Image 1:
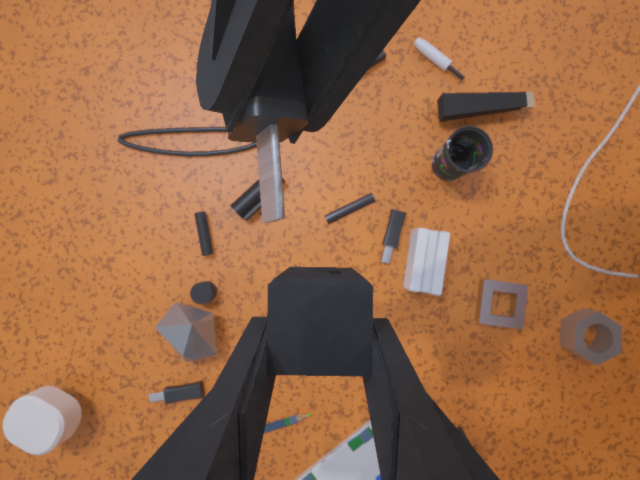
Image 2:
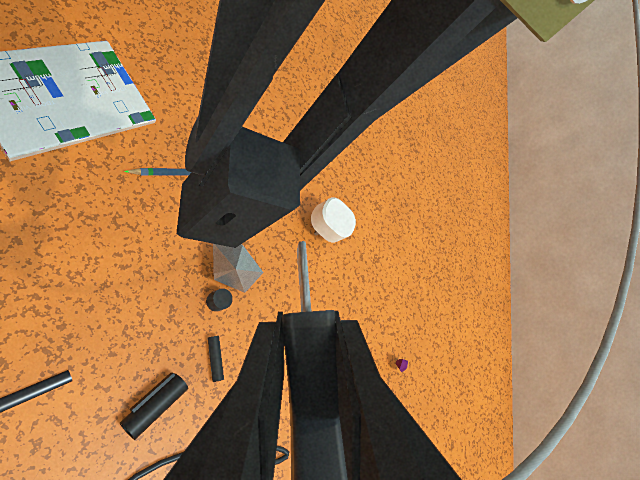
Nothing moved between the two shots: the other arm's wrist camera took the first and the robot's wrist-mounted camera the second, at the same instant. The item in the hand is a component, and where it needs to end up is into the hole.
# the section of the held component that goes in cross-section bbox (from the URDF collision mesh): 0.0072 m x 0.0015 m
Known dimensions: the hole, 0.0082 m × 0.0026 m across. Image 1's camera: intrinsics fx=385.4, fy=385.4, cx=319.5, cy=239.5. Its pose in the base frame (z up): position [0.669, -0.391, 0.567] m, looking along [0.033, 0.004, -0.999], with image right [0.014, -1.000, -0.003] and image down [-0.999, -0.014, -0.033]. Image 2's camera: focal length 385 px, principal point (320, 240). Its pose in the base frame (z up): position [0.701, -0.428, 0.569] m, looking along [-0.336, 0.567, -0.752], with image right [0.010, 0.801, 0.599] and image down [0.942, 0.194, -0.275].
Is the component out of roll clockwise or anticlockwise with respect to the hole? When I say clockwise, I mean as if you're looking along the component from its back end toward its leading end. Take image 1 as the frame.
Anticlockwise
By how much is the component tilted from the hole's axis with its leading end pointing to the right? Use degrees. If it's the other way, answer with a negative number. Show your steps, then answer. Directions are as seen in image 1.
Leading end at (273, 220)
20 mm back along its center line: (264, 100)
If it were straight, that would be at (275, 99)
The difference has a component of 11.1 px to the left
At about 6.06 px/mm, that's 11.1 / 6.06 = 1.8 mm
Its back end leans asin(1.8 / 20) = 5° that way, so its leading end points to the right
Answer: 5
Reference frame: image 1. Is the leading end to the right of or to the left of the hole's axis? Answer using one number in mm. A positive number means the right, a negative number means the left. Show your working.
Leading end at (273, 220), hole at (335, 272)
Gap along the axis ≈ 9.5 mm
Pushed straight in, it lands at (272, 278)
Its miss has a component of 61.4 px to the left
Scale that way ≈ 5.39 px/mm
Offset = 61.4 / 5.39 = 11.4 mm
Answer: -11.4
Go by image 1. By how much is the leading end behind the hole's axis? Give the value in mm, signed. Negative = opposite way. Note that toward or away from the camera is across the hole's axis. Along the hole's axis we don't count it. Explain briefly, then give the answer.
Image 1: leading end at (273, 220), hole at (335, 272)
Image 2: leading end at (301, 245), hole at (225, 219)
Let g be the gap along the axis, d the offset away from image 1's camera, and s the offset to the right in image 1
s ≈ -11.4 mm
In image 1 it looks 8.3 mm out along the axis: 1.0 g + 0.07 d + 0.01 s = 8.3
In image 2 it looks 16.2 mm across the axis (right is positive): -0.35 d - 0.94 s = 16.2
Solving: g = 9.5 mm, d = -15.7 mm
Answer: -15.7
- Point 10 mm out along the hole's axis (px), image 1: (335, 224)
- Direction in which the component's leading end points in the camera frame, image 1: [0.08, 1.00, -0.02]
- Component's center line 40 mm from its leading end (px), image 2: (317, 451)
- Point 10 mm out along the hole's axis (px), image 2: (222, 259)
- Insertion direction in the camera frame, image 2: [-0.02, -0.93, 0.35]
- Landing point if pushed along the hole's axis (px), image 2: (300, 206)
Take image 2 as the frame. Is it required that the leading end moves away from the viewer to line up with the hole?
Yes
